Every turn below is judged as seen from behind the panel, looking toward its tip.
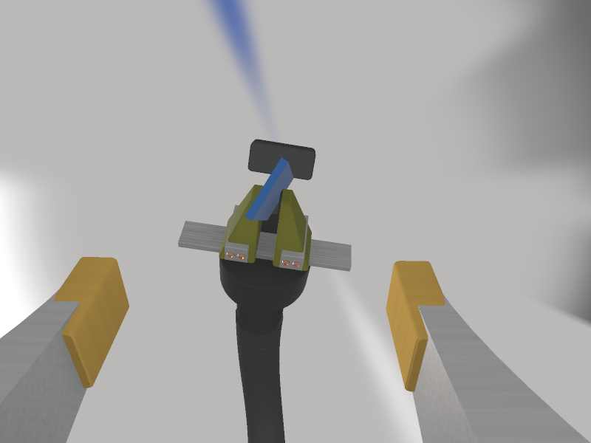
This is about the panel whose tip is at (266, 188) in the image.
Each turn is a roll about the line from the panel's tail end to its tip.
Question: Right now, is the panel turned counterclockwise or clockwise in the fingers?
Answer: Counterclockwise

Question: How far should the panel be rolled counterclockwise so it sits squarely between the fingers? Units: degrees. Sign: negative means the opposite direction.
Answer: -24
